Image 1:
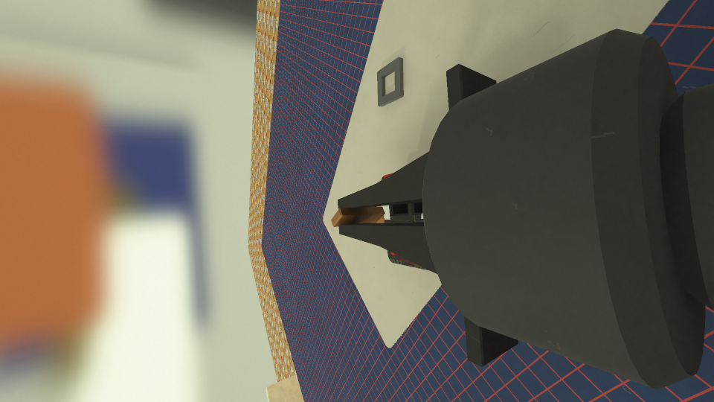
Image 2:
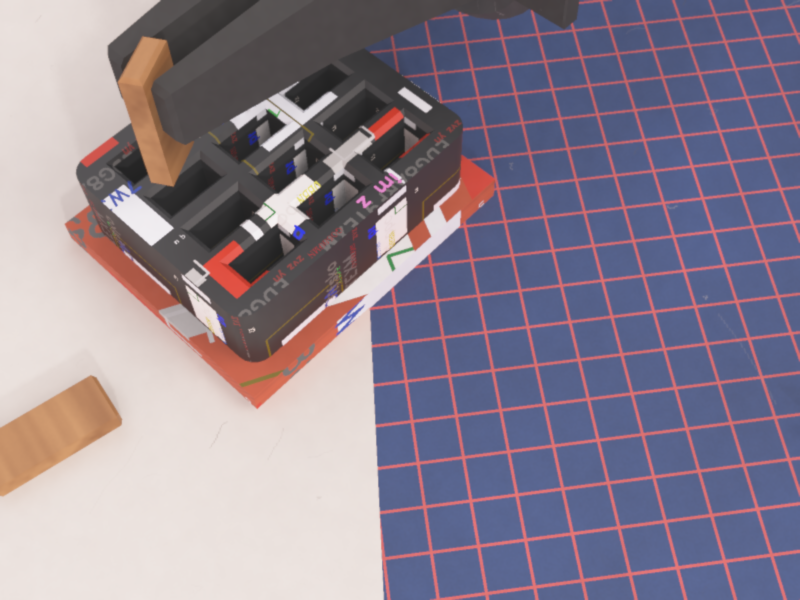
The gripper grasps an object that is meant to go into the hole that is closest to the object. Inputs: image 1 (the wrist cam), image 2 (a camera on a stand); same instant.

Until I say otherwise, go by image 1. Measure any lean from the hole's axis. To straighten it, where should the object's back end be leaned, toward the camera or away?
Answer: It should be leaned away from the camera.

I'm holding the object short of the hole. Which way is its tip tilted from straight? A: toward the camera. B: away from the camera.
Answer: B

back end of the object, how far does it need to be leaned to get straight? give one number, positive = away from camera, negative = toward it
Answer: +2°

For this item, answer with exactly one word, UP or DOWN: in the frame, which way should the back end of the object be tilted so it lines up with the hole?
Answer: DOWN

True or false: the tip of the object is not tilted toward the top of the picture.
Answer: True

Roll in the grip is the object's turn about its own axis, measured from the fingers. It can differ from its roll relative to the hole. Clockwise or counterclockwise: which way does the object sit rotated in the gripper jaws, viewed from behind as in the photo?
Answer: Counterclockwise

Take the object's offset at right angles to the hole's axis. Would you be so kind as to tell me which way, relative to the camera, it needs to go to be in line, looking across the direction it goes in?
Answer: Toward the camera

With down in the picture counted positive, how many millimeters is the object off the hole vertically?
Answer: 3.8 mm

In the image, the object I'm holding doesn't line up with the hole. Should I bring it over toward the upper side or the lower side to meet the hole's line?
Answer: upper

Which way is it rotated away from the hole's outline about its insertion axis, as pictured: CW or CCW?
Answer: CCW

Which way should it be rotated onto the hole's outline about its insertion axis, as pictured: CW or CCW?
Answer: CW

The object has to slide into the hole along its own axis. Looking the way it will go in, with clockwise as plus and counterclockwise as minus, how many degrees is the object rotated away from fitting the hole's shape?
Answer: -29°
